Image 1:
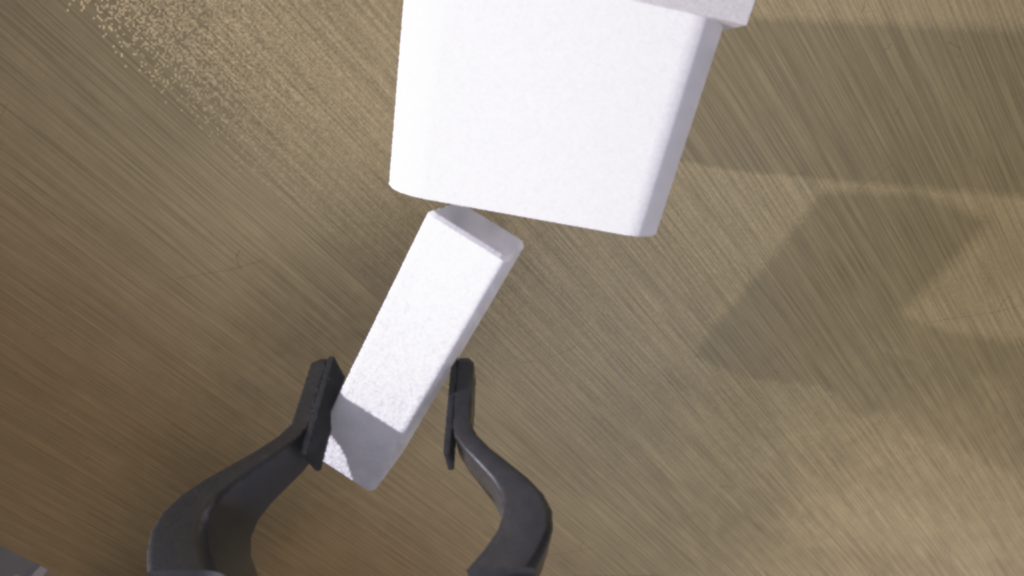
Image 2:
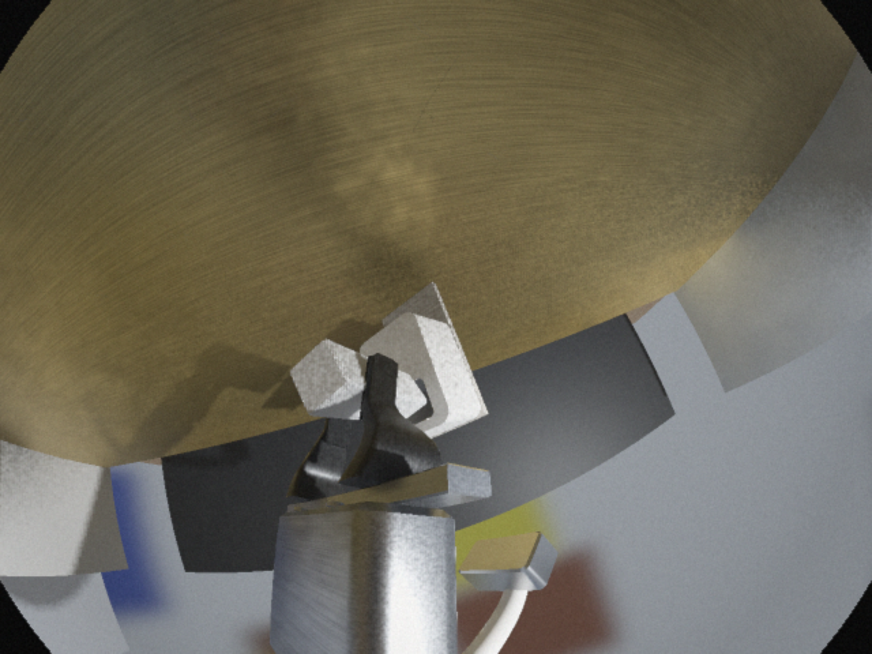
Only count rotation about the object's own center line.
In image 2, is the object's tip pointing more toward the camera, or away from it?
Away
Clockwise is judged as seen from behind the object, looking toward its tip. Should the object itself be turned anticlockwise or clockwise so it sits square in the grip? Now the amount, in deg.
15° clockwise
